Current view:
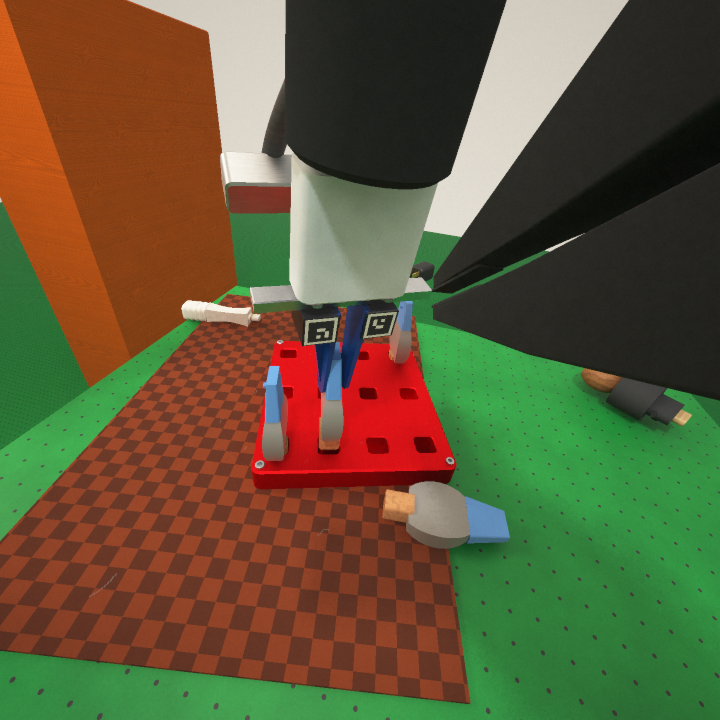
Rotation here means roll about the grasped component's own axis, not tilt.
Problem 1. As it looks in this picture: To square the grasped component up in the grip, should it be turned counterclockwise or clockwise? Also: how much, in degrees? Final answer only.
Counterclockwise, 15 deg

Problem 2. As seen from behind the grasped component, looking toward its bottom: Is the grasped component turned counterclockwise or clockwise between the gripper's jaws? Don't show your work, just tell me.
Clockwise

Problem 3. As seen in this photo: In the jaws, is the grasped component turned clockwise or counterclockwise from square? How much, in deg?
Clockwise, 15 deg

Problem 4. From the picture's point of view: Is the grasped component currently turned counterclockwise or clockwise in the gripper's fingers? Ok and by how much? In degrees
Clockwise, 15 deg
